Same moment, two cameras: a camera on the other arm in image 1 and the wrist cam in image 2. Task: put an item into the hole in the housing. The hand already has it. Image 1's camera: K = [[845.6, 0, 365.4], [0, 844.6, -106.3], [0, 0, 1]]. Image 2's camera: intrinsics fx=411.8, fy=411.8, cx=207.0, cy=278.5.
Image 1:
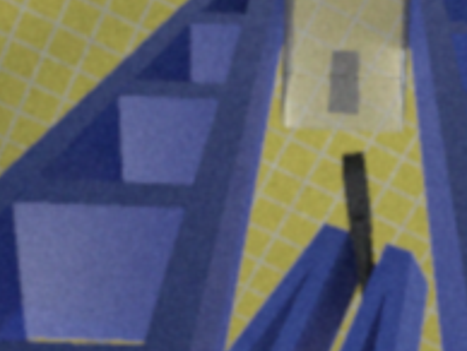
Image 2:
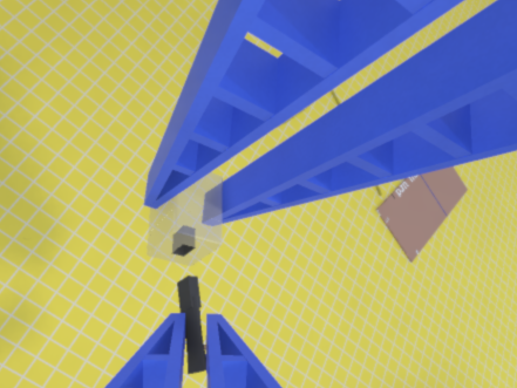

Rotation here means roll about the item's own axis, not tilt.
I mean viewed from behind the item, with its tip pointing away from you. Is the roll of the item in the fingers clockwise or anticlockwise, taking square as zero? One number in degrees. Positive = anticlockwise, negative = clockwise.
-31
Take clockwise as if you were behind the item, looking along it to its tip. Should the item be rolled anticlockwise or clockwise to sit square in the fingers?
anticlockwise
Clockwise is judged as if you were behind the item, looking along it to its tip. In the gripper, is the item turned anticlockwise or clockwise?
clockwise
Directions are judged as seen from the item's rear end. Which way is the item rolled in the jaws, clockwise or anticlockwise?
clockwise
